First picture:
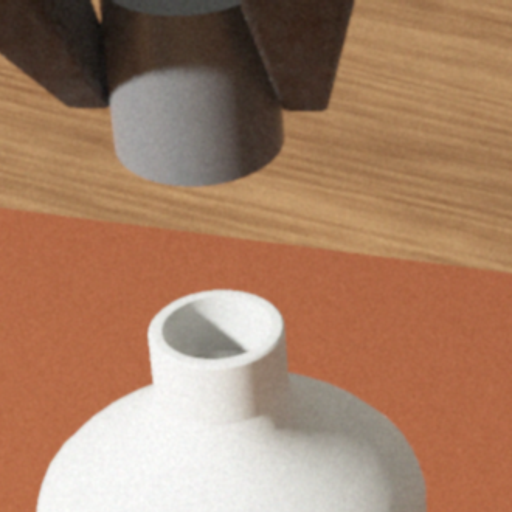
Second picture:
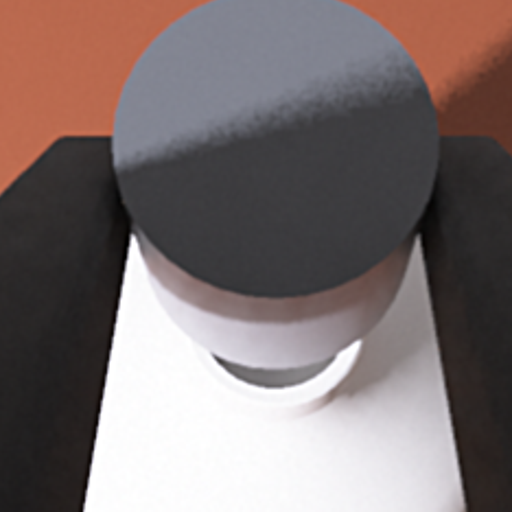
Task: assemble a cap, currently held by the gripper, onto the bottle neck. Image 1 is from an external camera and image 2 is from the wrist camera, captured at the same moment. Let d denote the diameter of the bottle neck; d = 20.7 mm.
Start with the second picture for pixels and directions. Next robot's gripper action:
It's lined up and straight, so push it straight on.
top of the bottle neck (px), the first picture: (216, 327)
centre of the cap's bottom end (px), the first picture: (200, 142)
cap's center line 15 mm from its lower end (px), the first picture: (192, 53)
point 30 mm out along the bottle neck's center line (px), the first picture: (201, 161)
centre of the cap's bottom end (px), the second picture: (275, 236)
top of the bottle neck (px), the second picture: (274, 314)
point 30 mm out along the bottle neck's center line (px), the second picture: (274, 244)
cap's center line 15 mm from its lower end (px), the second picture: (275, 189)
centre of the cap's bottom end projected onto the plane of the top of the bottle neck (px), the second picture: (275, 315)
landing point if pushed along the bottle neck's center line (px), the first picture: (217, 328)
